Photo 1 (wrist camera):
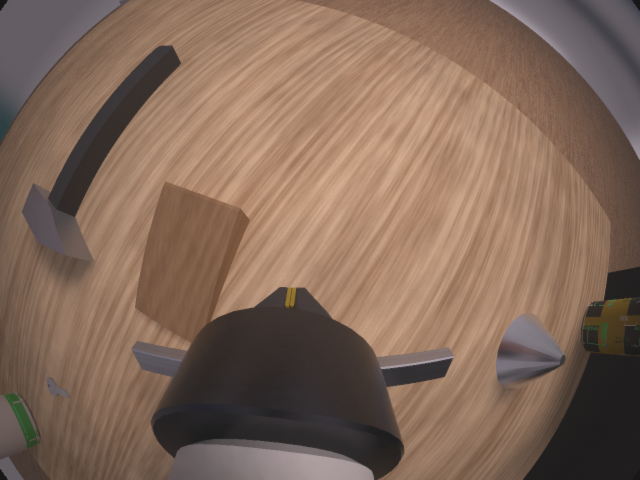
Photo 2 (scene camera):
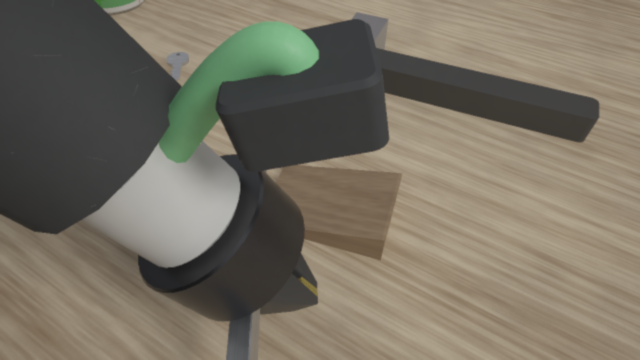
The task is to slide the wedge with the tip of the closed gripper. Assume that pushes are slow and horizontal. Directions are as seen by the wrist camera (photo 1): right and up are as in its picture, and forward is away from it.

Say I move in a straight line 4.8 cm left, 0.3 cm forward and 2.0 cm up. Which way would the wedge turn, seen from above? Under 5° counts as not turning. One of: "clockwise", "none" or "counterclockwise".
none

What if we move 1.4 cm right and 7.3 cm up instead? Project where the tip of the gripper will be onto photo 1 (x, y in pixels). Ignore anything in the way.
(320, 157)
